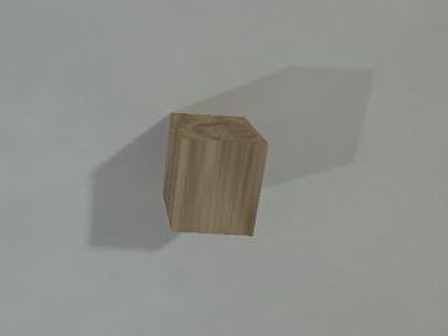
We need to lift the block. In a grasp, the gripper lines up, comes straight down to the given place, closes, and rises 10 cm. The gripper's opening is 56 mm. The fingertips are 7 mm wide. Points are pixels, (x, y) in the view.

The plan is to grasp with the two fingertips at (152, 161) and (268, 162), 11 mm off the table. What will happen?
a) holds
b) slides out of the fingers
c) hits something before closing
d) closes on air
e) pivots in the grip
a
